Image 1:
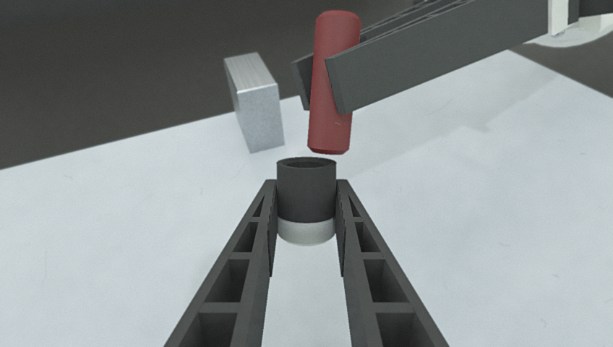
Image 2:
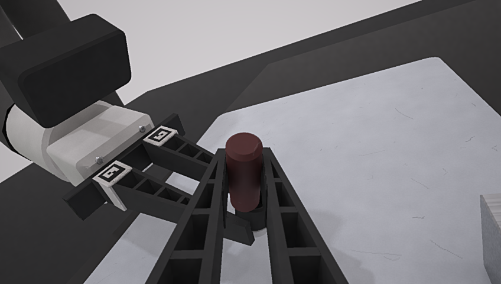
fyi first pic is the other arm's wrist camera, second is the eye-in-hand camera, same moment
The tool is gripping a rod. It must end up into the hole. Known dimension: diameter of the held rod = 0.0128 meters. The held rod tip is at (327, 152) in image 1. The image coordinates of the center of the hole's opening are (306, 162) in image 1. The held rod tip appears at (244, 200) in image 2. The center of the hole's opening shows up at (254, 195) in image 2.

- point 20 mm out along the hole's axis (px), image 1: (306, 95)
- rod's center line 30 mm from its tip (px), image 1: (336, 48)
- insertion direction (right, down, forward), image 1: [0.00, 0.97, 0.24]
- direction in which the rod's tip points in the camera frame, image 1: [-0.07, 0.98, 0.18]
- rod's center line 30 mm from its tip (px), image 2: (244, 159)
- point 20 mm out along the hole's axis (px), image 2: (254, 166)
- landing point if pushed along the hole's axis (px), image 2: (244, 204)
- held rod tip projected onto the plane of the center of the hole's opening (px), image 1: (327, 162)
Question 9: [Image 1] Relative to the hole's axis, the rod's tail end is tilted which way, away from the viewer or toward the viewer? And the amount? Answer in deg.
away, 3°
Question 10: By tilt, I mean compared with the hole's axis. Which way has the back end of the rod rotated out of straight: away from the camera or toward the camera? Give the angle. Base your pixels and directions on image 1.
Away from the camera, 3°
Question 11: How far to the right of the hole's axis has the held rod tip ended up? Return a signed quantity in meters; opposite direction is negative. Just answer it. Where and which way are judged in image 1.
+0.0064
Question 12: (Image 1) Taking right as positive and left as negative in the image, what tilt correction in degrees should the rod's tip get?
4°
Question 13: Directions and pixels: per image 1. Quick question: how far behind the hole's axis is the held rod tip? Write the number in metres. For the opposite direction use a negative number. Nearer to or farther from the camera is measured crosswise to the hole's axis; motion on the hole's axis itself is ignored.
-0.0006
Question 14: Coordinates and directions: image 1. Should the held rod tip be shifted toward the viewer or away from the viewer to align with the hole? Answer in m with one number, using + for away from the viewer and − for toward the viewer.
+0.0006
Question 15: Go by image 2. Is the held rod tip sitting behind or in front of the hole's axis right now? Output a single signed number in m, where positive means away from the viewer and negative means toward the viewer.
-0.0049
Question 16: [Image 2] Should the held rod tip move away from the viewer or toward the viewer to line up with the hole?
away
